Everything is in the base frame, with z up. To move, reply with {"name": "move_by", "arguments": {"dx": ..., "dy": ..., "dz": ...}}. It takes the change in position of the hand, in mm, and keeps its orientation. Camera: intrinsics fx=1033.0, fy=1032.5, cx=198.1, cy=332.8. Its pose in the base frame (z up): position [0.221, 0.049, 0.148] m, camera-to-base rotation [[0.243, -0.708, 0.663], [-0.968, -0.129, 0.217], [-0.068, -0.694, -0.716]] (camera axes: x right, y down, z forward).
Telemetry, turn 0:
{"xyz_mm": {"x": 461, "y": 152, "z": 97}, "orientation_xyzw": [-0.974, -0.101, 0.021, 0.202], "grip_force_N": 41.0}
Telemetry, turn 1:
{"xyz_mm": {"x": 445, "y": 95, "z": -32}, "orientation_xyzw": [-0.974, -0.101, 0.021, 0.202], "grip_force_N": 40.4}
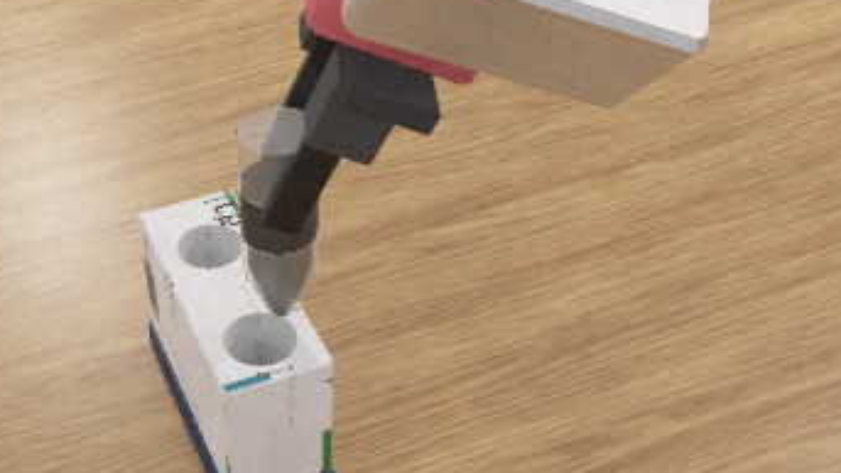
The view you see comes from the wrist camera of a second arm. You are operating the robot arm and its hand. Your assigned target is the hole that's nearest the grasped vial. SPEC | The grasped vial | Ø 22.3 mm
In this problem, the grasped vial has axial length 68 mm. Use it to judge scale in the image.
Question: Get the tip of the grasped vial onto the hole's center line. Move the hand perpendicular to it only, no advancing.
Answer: {"name": "move_by", "arguments": {"dx": -7, "dy": 5, "dz": 0}}

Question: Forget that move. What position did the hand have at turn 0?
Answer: {"x": 461, "y": 152, "z": 97}
